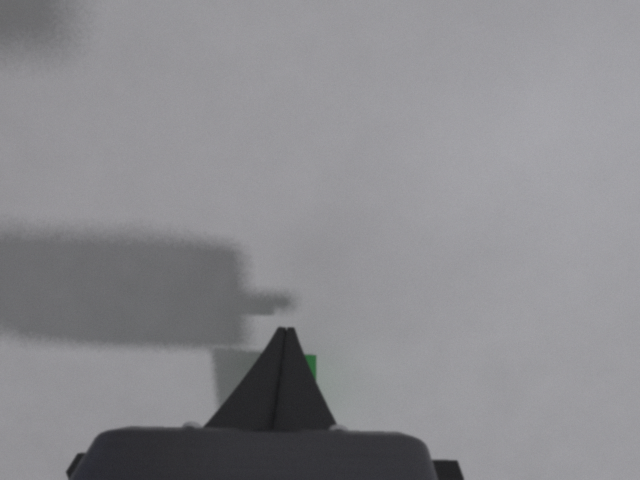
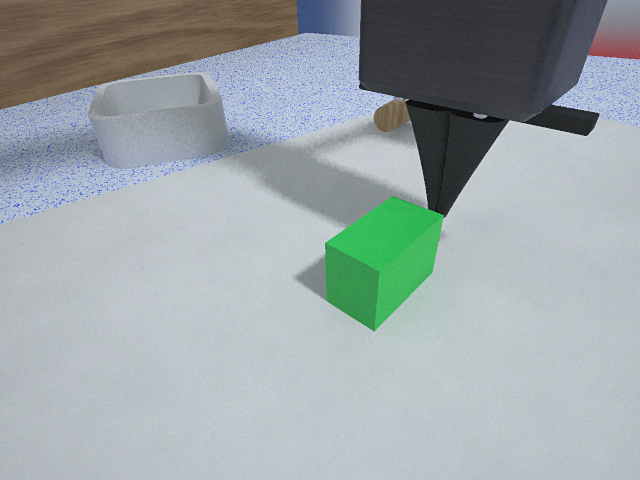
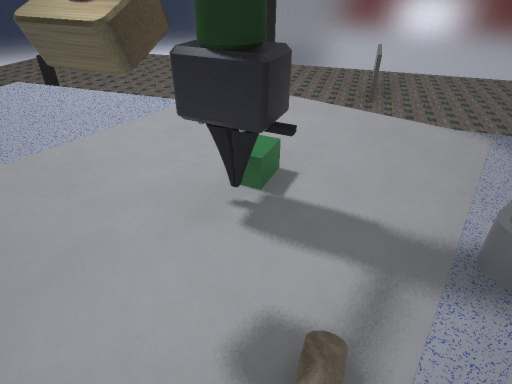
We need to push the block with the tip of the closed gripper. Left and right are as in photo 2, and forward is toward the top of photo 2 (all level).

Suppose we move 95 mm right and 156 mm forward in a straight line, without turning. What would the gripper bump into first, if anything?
Nothing
